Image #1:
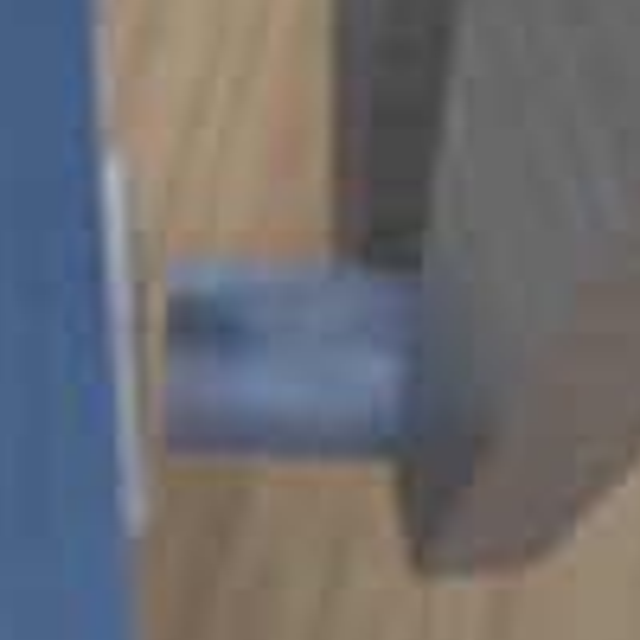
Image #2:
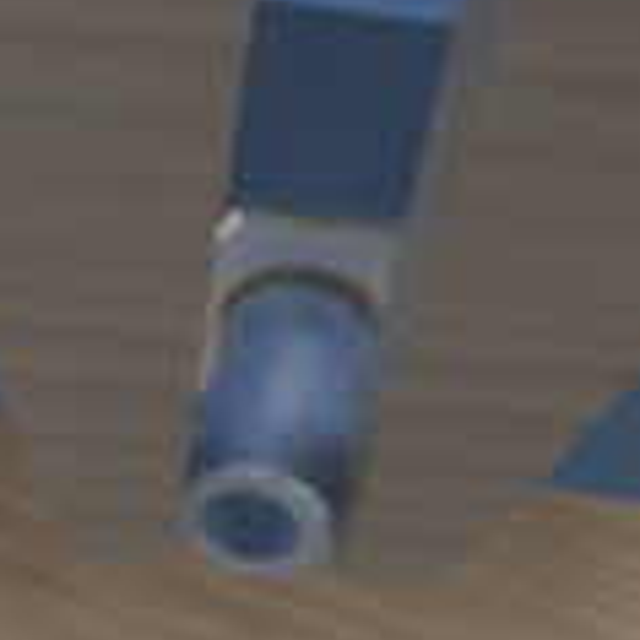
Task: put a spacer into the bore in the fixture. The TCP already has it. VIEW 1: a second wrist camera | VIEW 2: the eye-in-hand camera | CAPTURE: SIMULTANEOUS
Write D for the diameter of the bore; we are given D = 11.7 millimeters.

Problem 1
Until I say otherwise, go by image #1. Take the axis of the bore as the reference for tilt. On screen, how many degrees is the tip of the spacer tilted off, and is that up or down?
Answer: 5°, up

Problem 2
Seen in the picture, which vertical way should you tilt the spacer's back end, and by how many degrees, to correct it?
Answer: Up, 5°

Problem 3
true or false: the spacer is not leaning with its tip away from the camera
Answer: false

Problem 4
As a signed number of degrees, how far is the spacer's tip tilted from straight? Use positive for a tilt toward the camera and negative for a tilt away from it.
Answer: -5°
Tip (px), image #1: (167, 356)
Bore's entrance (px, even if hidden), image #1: (139, 357)
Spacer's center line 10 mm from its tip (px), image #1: (345, 365)
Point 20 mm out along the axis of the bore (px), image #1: (489, 345)
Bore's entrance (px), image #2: (299, 331)
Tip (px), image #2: (298, 346)
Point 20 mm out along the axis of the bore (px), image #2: (278, 549)
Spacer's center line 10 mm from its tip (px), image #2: (271, 448)
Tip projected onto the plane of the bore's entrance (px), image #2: (299, 330)
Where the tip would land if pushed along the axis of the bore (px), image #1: (139, 357)
